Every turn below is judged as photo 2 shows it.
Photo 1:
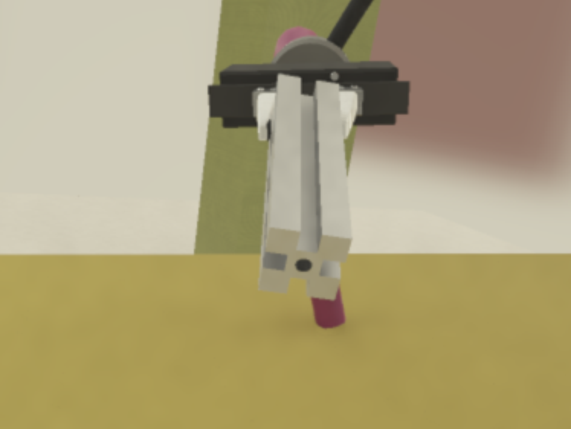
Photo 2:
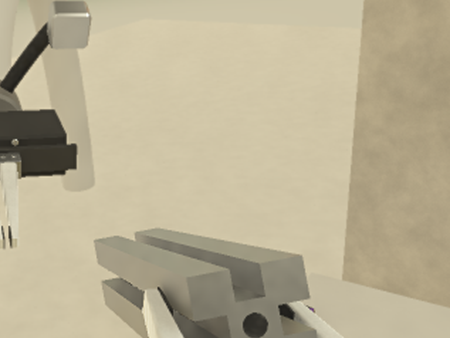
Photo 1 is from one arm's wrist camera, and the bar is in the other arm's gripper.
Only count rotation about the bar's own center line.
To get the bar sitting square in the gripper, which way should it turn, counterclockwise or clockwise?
Clockwise
